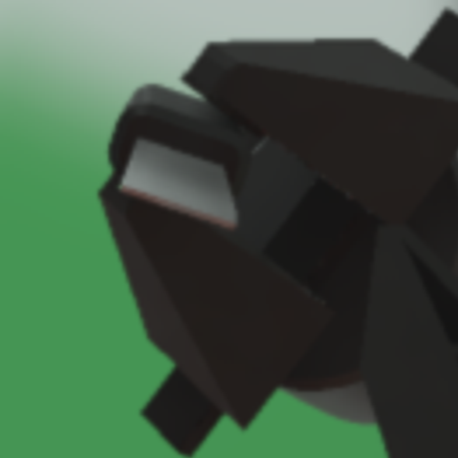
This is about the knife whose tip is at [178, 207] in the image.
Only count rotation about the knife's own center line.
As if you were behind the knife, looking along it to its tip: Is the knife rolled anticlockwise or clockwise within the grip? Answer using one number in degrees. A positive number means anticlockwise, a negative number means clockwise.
-17
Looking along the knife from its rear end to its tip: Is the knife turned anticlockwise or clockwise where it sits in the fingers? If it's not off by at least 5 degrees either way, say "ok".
Clockwise
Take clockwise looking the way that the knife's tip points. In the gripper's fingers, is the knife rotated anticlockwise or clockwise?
Clockwise
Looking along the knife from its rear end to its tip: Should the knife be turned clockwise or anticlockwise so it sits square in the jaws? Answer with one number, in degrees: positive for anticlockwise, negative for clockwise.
17
